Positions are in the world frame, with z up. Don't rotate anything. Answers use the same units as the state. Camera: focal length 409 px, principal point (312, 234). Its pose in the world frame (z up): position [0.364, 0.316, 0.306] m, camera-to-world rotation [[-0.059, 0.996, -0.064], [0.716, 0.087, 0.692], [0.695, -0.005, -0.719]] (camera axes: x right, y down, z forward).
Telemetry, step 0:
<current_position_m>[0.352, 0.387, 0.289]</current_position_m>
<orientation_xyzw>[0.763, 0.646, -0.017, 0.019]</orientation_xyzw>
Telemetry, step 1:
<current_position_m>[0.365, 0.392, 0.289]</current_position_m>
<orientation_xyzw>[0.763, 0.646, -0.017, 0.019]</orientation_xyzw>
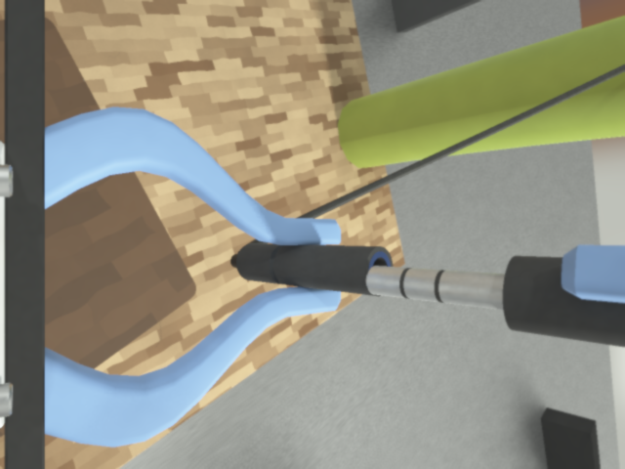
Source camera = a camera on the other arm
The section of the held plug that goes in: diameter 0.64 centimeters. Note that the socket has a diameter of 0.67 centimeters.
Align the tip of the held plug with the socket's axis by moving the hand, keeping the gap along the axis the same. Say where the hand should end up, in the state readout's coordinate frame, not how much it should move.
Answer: [0.363, 0.397, 0.289]
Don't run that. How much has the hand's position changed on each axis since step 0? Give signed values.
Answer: [0.013, 0.005, 0.000]
